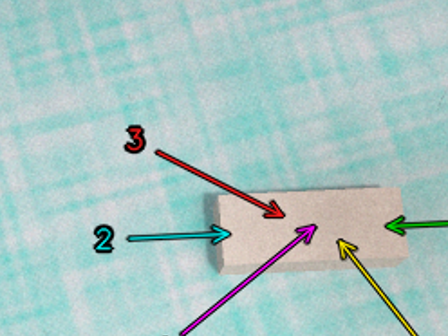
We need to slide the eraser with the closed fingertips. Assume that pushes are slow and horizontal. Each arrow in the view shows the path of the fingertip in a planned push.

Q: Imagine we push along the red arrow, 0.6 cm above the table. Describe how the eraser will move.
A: It slides, and turns counterclockwise by about 30° (seen from above).
